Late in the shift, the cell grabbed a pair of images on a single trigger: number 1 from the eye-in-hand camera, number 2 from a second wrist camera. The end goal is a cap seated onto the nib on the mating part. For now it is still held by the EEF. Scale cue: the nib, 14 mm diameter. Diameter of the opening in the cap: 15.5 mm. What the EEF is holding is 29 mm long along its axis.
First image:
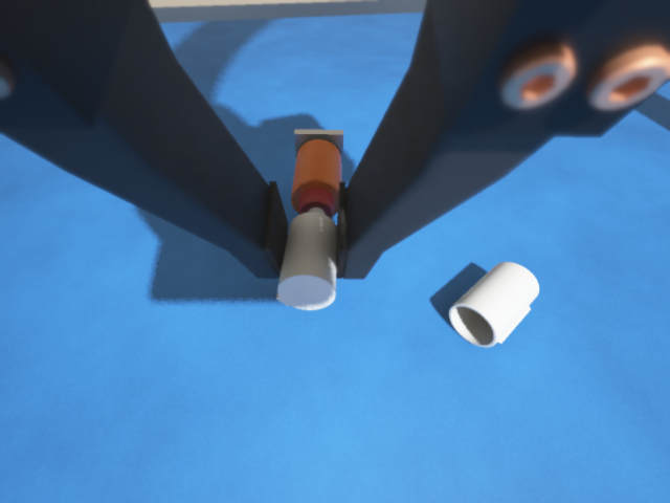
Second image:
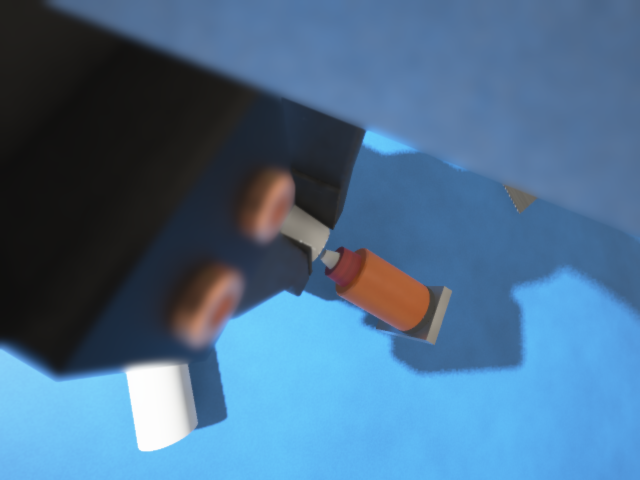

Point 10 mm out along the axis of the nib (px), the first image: (314, 242)
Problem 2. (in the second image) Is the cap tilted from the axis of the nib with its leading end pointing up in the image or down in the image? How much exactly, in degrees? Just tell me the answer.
Down, 2.3°
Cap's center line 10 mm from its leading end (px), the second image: (293, 233)
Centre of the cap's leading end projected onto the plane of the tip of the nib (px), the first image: (314, 223)
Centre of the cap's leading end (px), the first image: (313, 230)
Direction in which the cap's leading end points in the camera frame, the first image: [0.03, -0.72, 0.69]
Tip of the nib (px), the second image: (323, 254)
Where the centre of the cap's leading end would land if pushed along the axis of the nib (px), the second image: (323, 252)
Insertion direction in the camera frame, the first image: [0.00, -0.74, 0.67]
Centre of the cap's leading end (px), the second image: (315, 247)
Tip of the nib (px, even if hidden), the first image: (315, 223)
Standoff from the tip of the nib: 3.8 mm
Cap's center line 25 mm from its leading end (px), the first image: (307, 284)
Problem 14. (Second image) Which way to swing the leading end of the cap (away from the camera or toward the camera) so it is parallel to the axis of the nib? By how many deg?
Toward, 1.4°
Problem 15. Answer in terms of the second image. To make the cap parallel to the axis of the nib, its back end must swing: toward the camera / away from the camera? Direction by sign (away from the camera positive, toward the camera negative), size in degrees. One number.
1.4
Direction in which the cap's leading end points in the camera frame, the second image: [0.80, 0.54, 0.27]
